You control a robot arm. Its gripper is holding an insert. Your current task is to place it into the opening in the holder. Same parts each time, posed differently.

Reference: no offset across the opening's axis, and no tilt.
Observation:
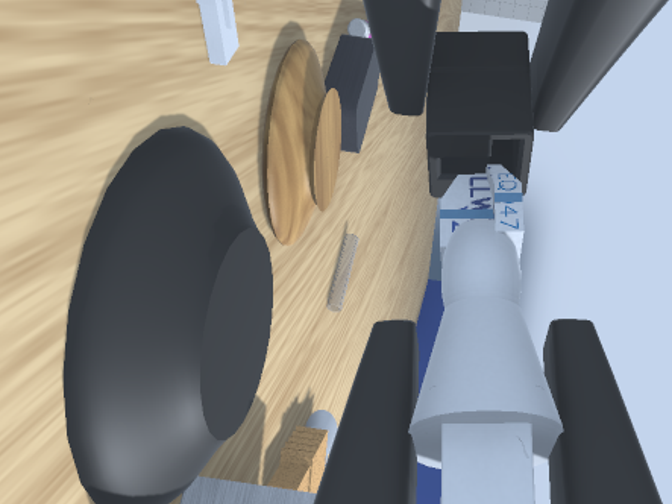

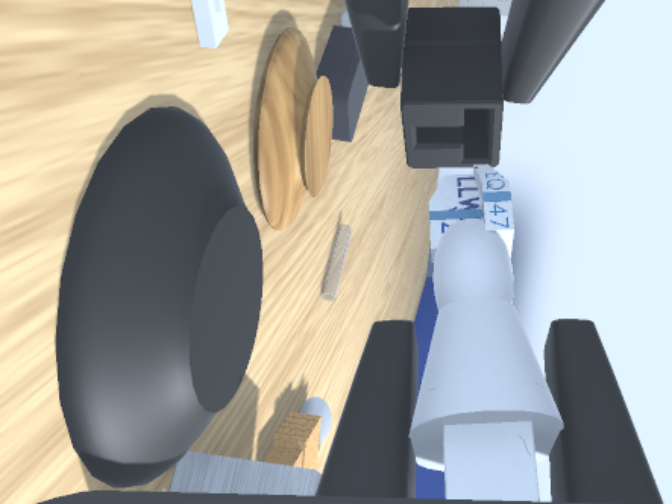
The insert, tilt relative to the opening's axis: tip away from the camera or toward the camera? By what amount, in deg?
0 deg

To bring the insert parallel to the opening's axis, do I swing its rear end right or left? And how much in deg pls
Left, 3 deg

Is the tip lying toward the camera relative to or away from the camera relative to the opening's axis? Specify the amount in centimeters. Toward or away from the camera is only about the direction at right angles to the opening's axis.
Toward, 0.2 cm

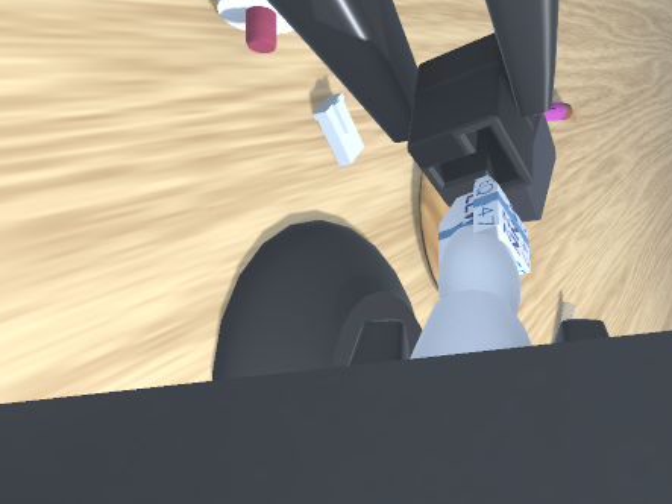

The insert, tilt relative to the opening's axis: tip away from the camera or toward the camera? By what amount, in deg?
Away, 2 deg

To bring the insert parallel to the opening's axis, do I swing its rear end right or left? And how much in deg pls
Left, 3 deg

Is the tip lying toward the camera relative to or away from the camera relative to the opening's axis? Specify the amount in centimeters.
Away, 0.1 cm

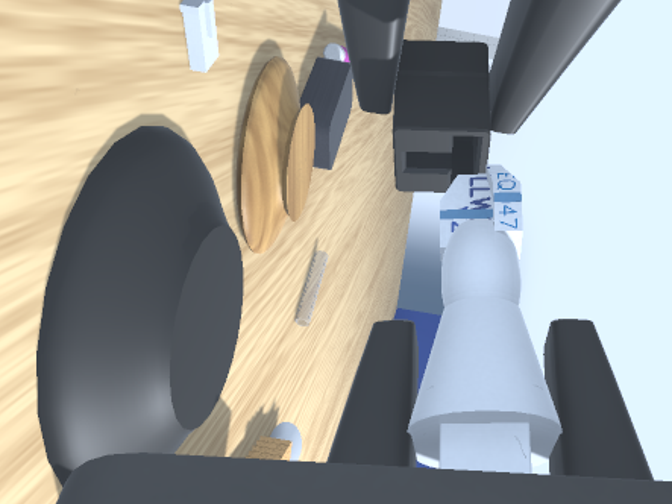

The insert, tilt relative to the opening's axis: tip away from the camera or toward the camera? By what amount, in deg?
Toward, 3 deg

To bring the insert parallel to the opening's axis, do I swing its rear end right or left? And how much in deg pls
0 deg

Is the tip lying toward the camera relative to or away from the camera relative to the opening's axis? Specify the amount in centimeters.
Toward, 0.8 cm

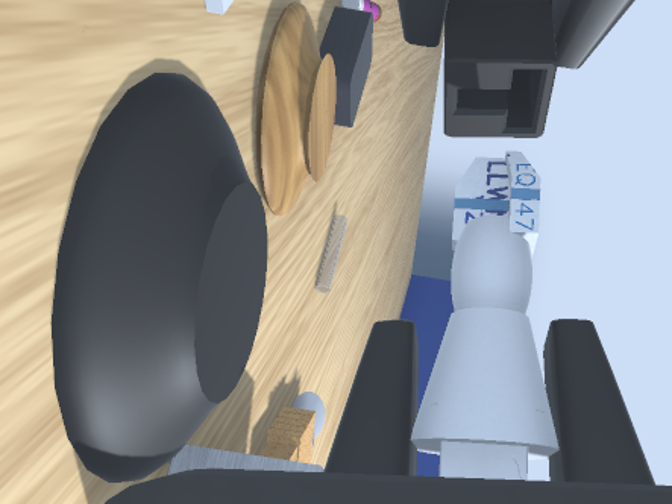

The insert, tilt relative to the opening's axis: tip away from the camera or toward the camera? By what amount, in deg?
Toward, 10 deg

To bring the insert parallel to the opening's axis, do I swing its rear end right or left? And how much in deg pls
Right, 4 deg

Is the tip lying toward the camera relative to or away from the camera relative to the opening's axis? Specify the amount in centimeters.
Away, 0.3 cm

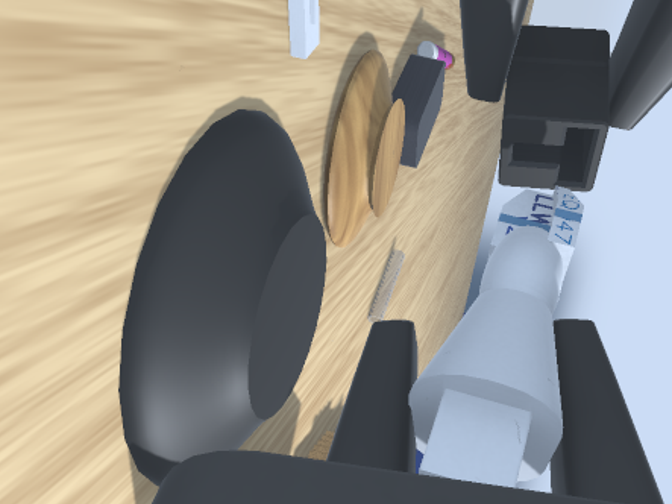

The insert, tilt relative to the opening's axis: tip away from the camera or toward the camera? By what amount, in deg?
Away, 6 deg

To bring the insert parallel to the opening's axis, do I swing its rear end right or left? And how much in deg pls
Right, 9 deg

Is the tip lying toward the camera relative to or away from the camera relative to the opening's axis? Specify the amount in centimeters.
Away, 0.4 cm

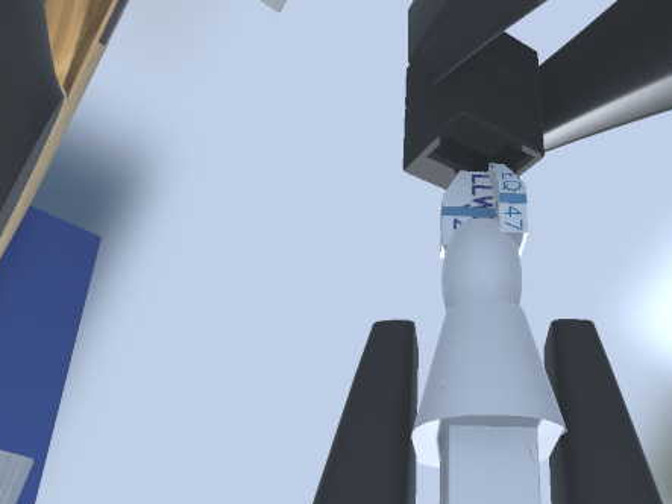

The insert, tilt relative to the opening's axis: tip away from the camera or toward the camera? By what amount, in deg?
Toward, 1 deg

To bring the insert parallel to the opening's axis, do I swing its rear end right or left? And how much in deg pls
0 deg

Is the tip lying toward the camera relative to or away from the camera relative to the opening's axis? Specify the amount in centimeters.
Away, 0.3 cm

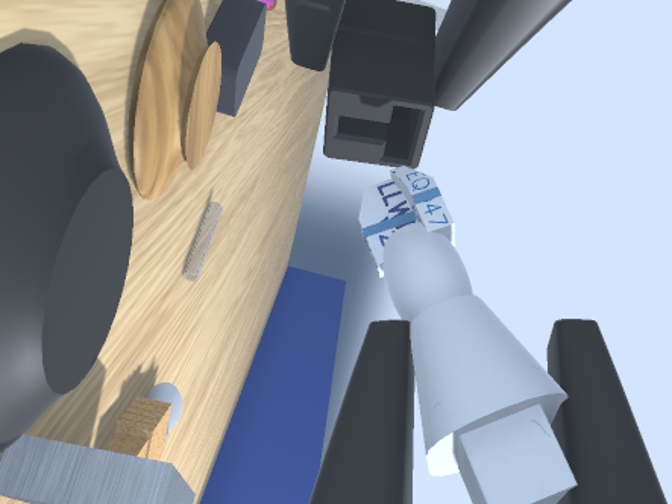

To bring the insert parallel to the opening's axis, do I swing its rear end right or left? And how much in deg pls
Left, 22 deg

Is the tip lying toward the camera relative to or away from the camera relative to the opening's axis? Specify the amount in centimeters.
0.0 cm
